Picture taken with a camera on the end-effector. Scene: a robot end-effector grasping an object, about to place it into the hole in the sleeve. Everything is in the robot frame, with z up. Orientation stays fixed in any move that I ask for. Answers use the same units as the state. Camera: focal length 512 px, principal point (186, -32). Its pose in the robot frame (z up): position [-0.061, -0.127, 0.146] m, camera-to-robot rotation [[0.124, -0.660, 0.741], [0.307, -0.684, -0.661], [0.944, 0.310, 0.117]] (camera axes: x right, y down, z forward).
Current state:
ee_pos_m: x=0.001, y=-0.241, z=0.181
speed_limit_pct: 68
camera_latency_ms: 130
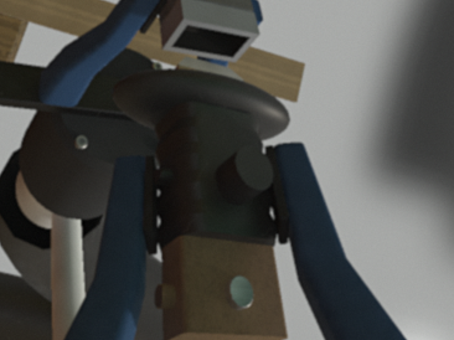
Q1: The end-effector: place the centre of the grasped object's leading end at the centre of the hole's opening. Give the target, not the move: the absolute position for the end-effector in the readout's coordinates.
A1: x=0.012, y=-0.242, z=0.183
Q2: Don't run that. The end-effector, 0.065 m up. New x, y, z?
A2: x=0.001, y=-0.241, z=0.246
